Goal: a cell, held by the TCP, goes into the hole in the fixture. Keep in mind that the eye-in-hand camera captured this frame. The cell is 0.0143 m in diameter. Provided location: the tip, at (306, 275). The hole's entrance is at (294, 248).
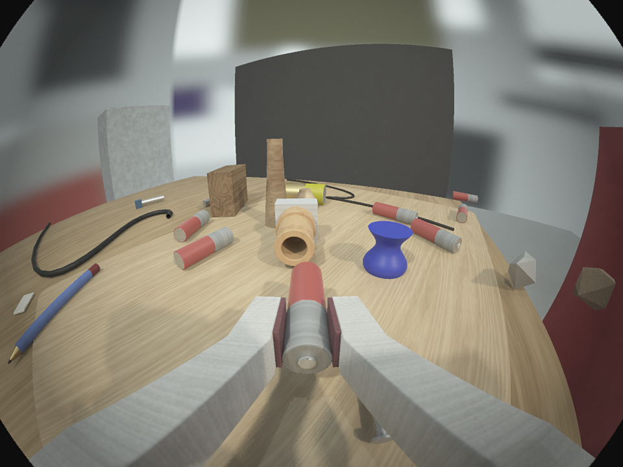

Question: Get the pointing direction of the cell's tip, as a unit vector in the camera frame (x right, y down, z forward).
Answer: [-0.02, -0.33, 0.95]
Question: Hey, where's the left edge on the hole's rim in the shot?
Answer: (281, 248)
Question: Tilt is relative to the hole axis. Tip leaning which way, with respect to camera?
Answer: Away from the camera.
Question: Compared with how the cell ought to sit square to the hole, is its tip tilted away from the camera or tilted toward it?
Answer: Away from the camera
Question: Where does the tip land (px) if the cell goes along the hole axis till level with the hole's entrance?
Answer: (306, 243)
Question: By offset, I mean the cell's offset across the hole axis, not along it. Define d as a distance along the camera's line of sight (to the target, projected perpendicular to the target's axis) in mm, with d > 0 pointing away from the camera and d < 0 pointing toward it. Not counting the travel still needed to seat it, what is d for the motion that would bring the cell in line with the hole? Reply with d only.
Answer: 3.7
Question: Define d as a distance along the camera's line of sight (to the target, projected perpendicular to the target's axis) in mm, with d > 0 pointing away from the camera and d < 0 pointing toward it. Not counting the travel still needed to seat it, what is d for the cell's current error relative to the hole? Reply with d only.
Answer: -3.7
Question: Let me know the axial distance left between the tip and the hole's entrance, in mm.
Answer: 33.2
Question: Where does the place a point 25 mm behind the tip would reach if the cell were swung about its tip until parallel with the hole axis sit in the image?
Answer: (307, 311)
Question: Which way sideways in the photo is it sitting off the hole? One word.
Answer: right
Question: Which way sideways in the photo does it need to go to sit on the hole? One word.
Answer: left
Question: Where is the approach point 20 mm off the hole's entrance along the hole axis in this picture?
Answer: (292, 266)
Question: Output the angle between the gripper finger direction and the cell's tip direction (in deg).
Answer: 11
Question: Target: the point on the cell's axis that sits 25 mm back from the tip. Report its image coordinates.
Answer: (306, 308)
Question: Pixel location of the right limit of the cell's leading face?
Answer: (321, 275)
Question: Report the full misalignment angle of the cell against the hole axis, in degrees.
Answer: 4
